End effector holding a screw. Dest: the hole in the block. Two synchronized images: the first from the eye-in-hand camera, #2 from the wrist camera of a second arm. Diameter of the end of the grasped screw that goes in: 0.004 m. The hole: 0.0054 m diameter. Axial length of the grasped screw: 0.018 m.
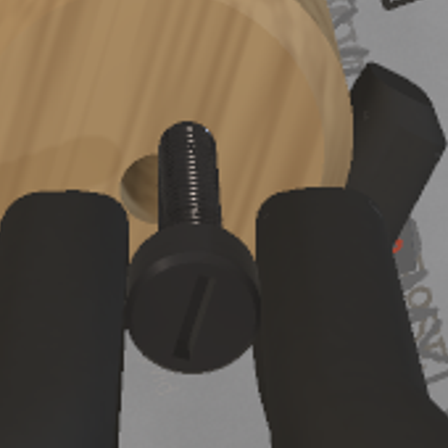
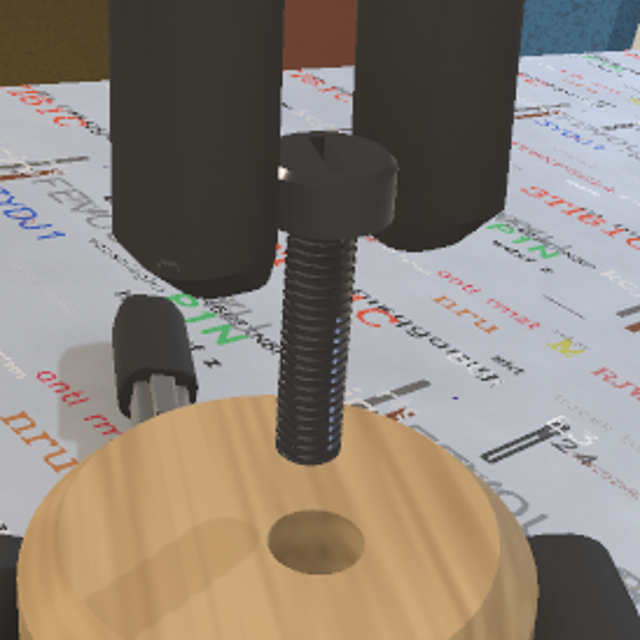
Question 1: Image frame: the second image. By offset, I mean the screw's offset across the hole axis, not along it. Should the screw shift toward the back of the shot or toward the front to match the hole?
Toward the front

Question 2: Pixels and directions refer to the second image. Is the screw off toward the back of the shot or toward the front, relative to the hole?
Toward the back

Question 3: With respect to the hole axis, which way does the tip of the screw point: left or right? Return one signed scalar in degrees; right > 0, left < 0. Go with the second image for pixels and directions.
-0.9

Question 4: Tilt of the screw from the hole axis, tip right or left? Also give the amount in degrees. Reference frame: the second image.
Left, 0.9°

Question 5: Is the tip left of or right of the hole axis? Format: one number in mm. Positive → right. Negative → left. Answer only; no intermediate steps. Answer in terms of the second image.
-0.7

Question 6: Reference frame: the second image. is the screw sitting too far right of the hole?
no
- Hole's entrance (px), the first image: (158, 189)
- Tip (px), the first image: (186, 146)
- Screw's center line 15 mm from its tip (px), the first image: (192, 279)
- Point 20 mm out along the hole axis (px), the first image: (152, 381)
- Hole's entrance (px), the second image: (316, 541)
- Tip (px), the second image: (307, 447)
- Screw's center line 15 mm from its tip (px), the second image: (323, 213)
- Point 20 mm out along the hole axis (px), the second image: (333, 213)
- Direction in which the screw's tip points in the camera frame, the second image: [-0.05, 0.94, 0.34]
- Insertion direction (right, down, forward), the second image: [-0.03, 0.94, 0.34]
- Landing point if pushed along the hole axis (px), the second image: (305, 483)
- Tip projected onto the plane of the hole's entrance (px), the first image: (186, 127)
